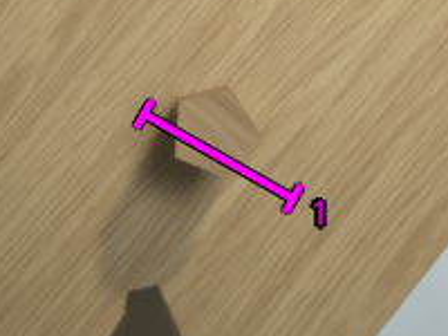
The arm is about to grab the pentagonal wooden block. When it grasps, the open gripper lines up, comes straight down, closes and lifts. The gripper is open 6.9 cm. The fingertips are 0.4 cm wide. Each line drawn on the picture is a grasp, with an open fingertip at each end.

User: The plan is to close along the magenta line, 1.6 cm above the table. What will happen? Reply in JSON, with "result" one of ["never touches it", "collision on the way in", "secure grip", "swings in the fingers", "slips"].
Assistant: {"result": "secure grip"}
